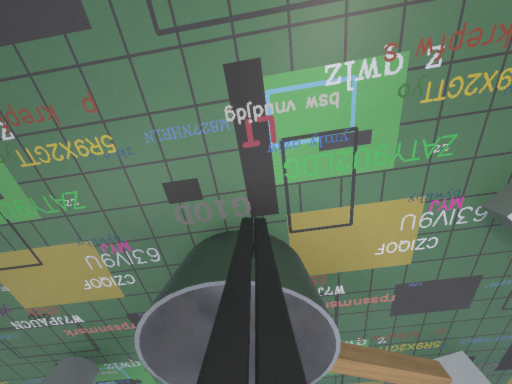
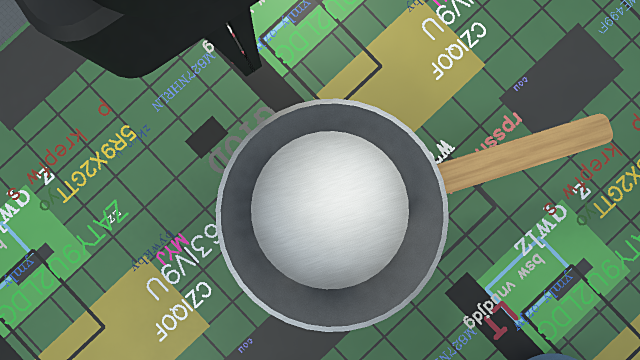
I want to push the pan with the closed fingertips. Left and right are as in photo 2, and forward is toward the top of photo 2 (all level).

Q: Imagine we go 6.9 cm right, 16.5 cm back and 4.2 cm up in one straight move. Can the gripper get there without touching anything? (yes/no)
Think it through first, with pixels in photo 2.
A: Path of the gripper's tip: [252, 69] to [352, 314]
Height above the table: 5.9 cm to 10.1 cm
After 3.9 cm, a finger hits the pan at [278, 112].
Answer: no
